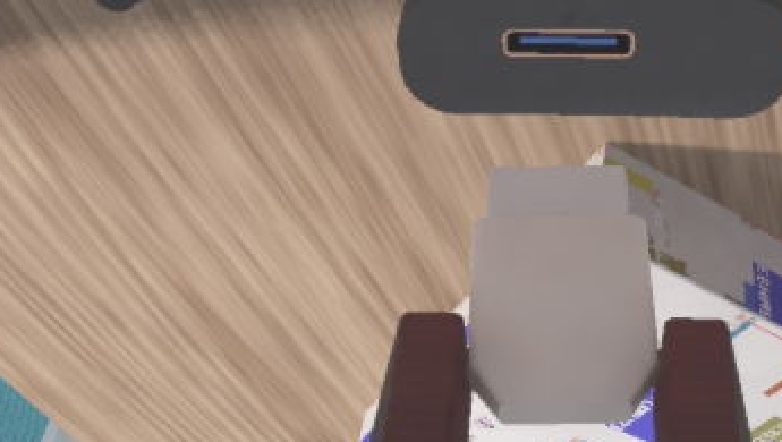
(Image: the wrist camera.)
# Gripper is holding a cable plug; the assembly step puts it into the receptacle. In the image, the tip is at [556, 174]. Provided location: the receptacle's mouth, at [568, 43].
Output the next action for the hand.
Swing the cable plug's tail end 3° nearer to the camera, pivoting on its tip. Shift the cable plug 2 mm to the right and 4 mm nearer to the camera. Then push it straight in.
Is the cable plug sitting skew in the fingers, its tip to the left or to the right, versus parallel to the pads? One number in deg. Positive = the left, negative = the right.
3
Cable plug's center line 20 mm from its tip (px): [560, 274]
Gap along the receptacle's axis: 30 mm
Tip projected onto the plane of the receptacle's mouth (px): [557, 60]
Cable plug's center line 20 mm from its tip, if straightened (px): [556, 270]
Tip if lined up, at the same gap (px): [569, 156]
